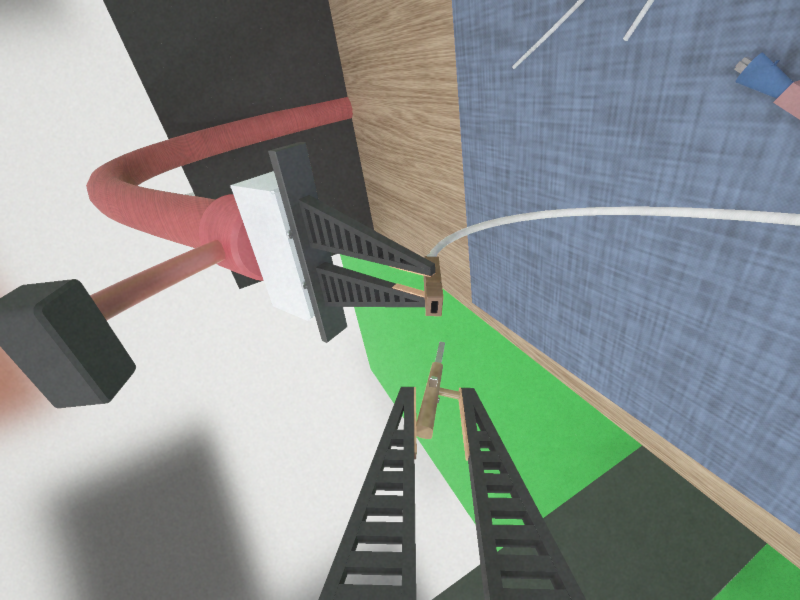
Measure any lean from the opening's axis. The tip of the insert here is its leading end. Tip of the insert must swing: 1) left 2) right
1
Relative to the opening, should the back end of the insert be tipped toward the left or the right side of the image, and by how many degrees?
Toward the right side, 13.7 degrees
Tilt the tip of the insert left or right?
Left
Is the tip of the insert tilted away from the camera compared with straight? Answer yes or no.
no
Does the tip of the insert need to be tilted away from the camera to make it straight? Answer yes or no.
yes
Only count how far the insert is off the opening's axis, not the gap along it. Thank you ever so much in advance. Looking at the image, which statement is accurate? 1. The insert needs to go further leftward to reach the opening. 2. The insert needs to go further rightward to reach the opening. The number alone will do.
1
